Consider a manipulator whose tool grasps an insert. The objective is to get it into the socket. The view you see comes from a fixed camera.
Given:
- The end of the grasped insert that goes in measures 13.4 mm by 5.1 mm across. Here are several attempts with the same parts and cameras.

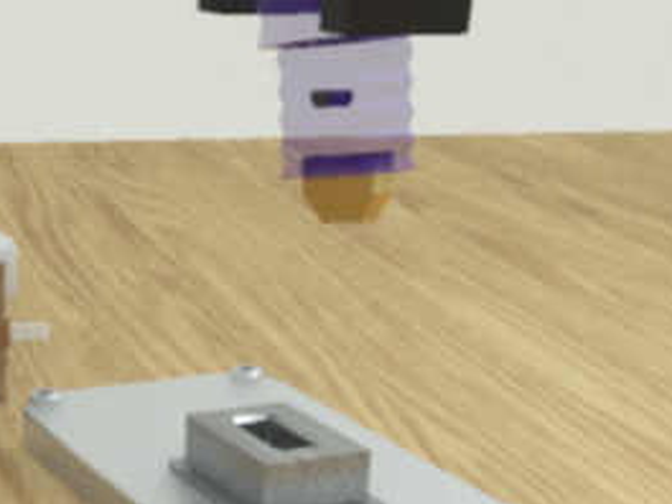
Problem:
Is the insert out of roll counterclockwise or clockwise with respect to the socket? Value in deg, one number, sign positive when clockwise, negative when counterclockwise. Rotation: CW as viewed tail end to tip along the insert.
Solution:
-20
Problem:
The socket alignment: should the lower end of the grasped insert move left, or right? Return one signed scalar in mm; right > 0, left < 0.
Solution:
-8.9
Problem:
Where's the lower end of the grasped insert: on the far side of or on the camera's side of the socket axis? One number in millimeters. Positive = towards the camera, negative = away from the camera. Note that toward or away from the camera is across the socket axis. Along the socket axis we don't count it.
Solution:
-10.9
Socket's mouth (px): (275, 431)

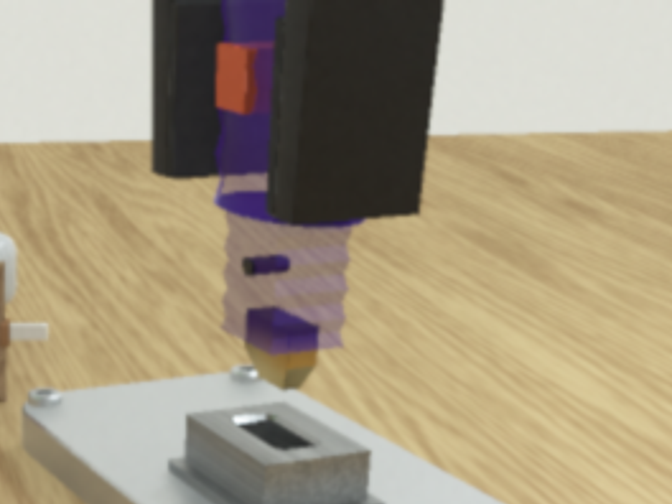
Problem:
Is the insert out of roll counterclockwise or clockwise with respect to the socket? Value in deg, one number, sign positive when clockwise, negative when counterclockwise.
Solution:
0
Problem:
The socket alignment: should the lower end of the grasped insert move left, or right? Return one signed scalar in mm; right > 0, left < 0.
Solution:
0.0
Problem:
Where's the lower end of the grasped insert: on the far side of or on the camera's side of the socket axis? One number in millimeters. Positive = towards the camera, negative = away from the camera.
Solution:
0.0
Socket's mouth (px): (275, 431)
